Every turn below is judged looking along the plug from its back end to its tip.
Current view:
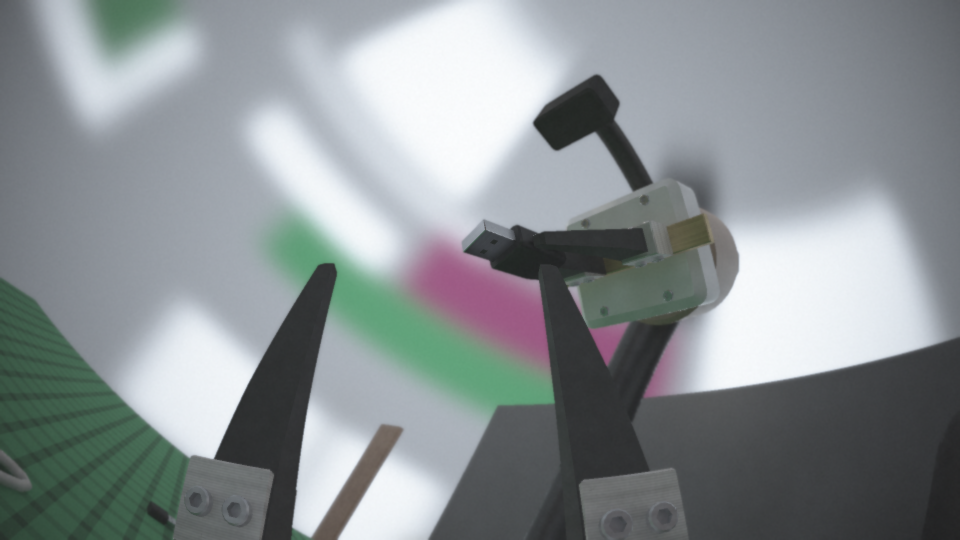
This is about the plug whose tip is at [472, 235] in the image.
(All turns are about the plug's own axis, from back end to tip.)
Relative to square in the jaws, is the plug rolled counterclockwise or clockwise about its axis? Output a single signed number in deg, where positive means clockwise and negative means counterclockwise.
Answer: +17
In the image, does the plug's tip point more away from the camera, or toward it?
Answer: toward
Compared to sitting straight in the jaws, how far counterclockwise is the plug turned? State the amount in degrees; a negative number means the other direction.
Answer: -17
